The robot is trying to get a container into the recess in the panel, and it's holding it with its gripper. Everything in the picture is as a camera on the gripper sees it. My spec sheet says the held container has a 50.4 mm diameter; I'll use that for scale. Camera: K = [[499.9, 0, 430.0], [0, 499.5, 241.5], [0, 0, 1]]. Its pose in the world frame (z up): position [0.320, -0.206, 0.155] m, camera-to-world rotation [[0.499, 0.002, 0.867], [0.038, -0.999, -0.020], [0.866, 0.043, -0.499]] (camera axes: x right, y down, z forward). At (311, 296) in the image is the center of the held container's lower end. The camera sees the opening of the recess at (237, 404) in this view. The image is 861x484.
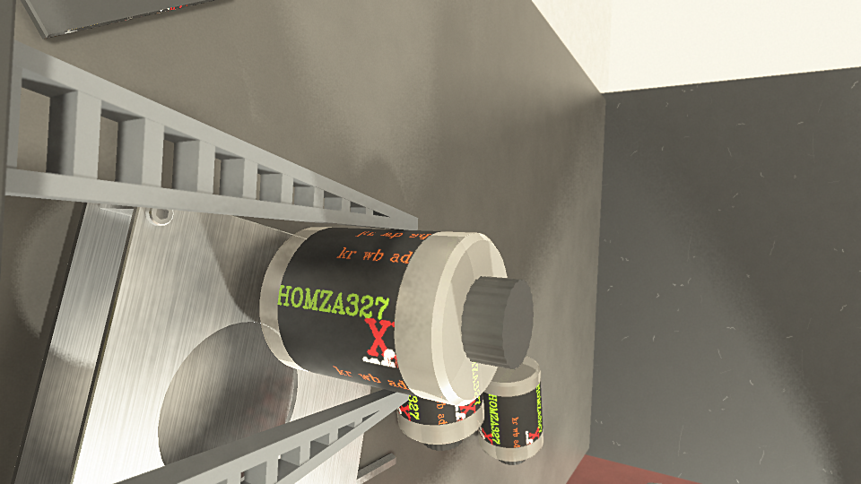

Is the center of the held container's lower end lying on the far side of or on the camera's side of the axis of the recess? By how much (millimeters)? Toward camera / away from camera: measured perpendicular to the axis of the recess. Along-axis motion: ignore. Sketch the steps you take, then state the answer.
Leading end at (311, 296), recess at (237, 404)
Gap along the axis ≈ 7.0 mm
Pushed straight in, it lands at (297, 295)
Its miss has a component of 27.4 px away from the camera
Scale that way ≈ 2.15 px/mm
Offset = 27.4 / 2.15 = 12.7 mm
=> Far side, 12.7 mm
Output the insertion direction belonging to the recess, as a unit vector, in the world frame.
[0.00, 0.00, -1.00]
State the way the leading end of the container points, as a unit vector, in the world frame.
[0.00, 0.00, -1.00]
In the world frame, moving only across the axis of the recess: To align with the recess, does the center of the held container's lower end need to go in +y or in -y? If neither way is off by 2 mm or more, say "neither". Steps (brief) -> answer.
Move down in the image ≈ 39.6 mm, along [-0.32, -0.95, 0.00]
Move away from the camera ≈ -12.7 mm, along [0.95, -0.32, 0.00]
y: 39.6 × -0.95 + -12.7 × -0.32 = -33.6 mm
=> -y
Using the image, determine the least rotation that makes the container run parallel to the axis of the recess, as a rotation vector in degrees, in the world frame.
[0, 0, 0]
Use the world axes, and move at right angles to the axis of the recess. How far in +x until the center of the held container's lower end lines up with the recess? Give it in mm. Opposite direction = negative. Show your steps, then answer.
Move down in the image ≈ 39.6 mm, along [-0.32, -0.95, 0.00]
Move away from the camera ≈ -12.7 mm, along [0.95, -0.32, 0.00]
x: 39.6 × -0.32 + -12.7 × 0.95 = -24.7 mm
=> -24.7
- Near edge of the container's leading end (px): (264, 280)
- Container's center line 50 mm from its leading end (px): (432, 312)
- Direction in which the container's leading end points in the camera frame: [-0.87, -0.04, 0.50]
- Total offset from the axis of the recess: 41.6 mm
